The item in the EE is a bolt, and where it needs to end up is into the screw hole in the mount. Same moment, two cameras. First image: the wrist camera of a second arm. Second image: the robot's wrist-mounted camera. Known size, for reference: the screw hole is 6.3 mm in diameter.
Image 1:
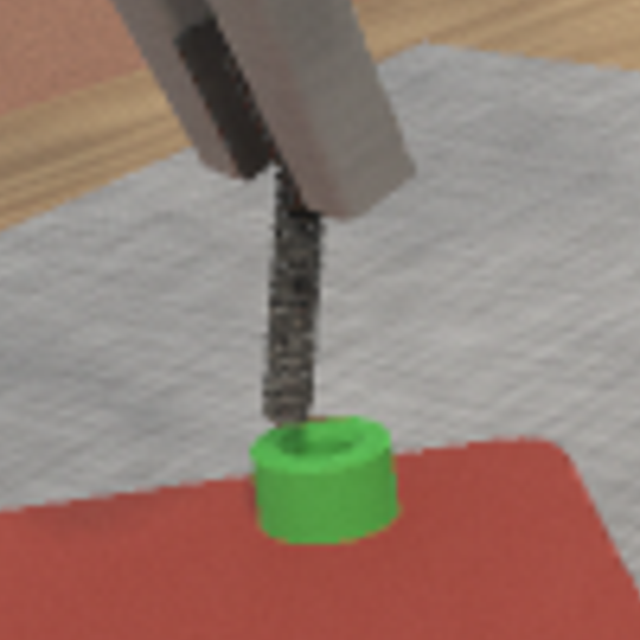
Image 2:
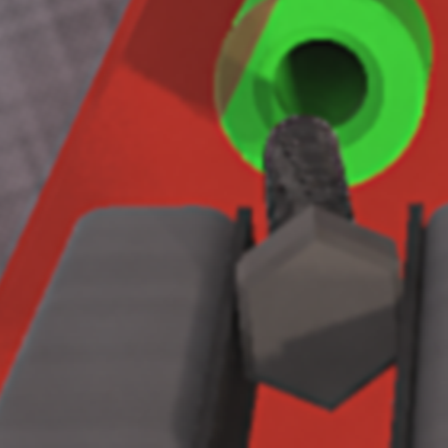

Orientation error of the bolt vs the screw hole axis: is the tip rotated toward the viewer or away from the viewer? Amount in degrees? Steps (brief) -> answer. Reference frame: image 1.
If it were straight, the bolt would be seen about 68° from end-on
It's seen about 64° from end-on
Its back end leans 68 - 64 = 4° toward the viewer, so its tip points away from the viewer
So: 4 deg away
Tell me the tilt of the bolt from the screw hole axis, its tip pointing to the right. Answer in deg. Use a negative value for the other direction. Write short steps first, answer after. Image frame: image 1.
Tip at (286, 416)
20 mm back along its center line: (299, 226)
If it were straight, that would be at (261, 221)
The difference has a component of 36.3 px to the right
At about 10.62 px/mm, that's 36.3 / 10.62 = 3.4 mm
Its back end leans asin(3.4 / 20) = 10° that way, so its tip points to the left
So: -10
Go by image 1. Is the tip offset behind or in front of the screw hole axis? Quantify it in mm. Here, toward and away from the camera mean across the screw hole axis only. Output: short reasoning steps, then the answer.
Image 1: tip at (286, 416), screw hole at (320, 440)
Image 2: tip at (301, 151), screw hole at (318, 89)
Let g be the gap along the axis, d the offset away from image 1's camera, and s the offset to the right in image 1
s ≈ -3.0 mm
In image 1 it looks 2.8 mm out along the axis: 0.92 g + 0.38 d = 2.8
In image 2 it looks 0.2 mm across the axis (right is positive): -0.98 d + 0.18 s = 0.2
Solving: g = 3.4 mm, d = -0.8 mm
So: 0.8 mm in front
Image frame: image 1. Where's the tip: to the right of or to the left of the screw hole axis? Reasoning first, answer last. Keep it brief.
Tip at (286, 416), screw hole at (320, 440)
Gap along the axis ≈ 3.3 mm
Pushed straight in, it lands at (290, 447)
Its miss has a component of 30.6 px to the left
Scale that way ≈ 10.25 px/mm
Offset = 30.6 / 10.25 = 3.0 mm
So: Left
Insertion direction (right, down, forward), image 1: [0.05, 0.89, 0.45]
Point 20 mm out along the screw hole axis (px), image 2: (279, 202)
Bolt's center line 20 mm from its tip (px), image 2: (312, 235)
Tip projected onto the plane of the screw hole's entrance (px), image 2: (307, 133)
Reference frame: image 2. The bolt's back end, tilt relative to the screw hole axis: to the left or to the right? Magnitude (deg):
6 deg right
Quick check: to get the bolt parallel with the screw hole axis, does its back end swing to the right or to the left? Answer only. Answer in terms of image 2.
Left
